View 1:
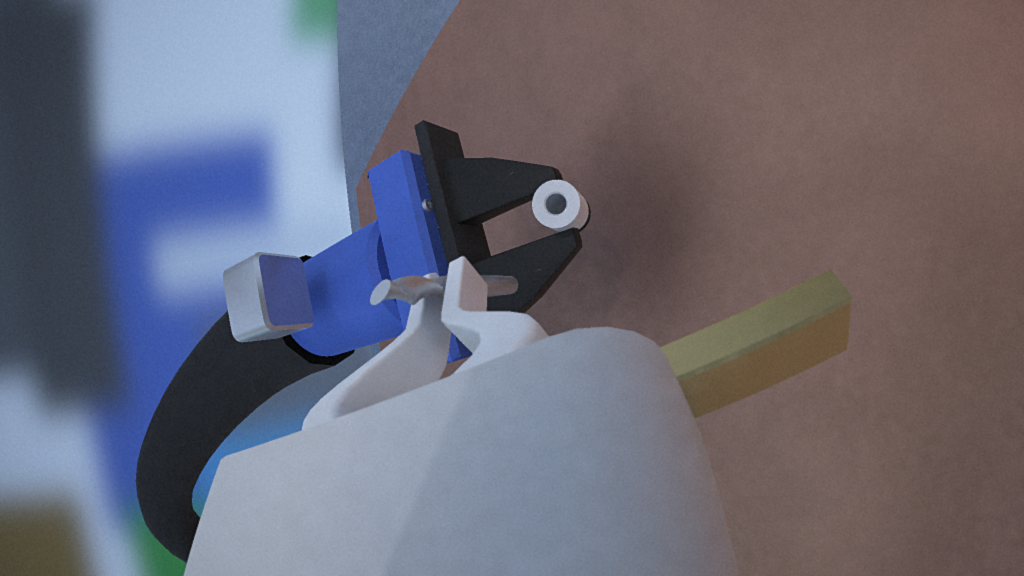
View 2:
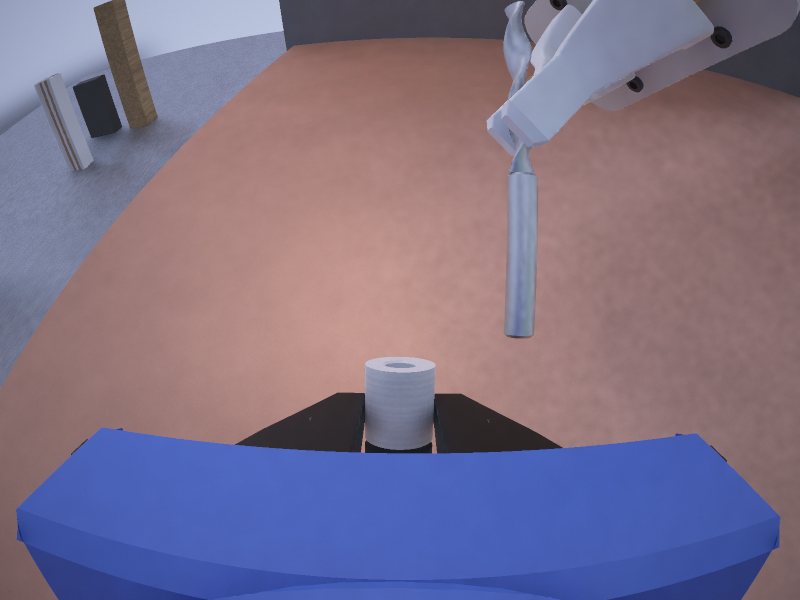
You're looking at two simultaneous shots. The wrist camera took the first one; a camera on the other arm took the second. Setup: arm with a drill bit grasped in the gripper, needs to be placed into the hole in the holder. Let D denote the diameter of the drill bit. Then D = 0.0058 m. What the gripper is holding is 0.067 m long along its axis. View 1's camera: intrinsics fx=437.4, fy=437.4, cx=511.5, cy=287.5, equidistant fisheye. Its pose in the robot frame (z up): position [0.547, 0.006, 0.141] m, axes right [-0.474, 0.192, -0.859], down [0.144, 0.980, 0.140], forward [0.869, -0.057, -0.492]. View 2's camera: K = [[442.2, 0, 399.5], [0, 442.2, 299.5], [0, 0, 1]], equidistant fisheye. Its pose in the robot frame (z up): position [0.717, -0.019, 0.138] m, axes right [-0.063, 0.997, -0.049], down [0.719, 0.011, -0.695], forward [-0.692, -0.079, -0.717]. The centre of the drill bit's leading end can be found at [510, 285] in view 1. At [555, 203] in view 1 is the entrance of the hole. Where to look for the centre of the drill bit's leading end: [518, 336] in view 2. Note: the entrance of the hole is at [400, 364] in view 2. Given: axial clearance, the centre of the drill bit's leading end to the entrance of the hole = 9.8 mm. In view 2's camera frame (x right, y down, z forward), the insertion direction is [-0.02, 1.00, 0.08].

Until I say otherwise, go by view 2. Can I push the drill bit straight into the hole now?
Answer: No. Shift the drill bit 24.2 mm left and 16.5 mm to the far side. Then push it straight in.

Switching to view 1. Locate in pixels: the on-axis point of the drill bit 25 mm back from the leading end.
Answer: [478, 286]

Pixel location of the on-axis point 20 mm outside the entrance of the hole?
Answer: [539, 192]

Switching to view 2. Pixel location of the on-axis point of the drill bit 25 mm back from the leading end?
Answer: [522, 202]

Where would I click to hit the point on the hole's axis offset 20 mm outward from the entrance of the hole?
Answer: [402, 276]

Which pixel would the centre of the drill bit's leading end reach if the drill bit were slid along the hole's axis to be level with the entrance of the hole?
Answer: [515, 387]

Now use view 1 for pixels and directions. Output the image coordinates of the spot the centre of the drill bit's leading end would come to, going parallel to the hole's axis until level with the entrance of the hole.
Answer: [519, 284]
